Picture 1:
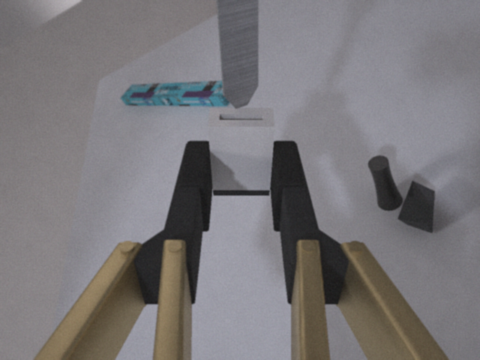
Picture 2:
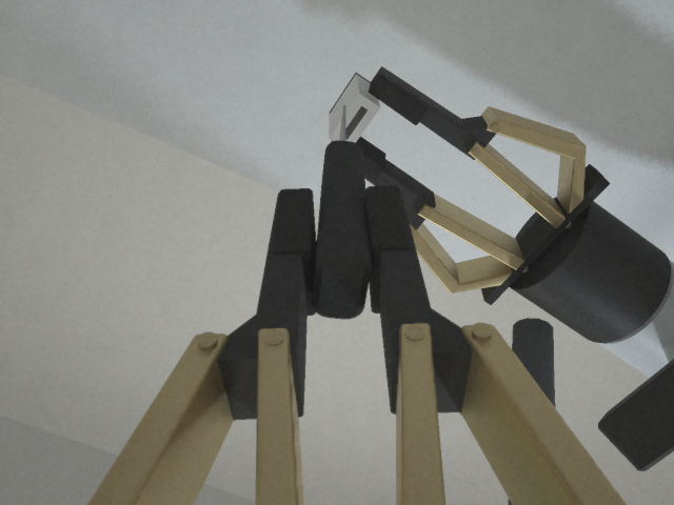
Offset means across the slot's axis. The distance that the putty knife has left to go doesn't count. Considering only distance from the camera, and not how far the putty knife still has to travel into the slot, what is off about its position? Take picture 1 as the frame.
It is too far from the camera
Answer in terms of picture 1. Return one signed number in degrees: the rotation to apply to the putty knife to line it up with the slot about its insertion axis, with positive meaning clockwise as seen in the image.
27
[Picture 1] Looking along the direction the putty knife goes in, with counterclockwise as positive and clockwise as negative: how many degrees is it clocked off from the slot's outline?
27°
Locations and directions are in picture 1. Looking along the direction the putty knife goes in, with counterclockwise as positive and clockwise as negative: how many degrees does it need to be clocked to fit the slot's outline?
-27°
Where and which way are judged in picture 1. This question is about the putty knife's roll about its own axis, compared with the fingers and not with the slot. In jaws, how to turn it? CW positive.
-8°
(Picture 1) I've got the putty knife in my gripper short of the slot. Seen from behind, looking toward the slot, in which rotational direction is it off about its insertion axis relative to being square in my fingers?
Clockwise
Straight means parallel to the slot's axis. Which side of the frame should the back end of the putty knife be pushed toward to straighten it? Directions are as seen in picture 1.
Right
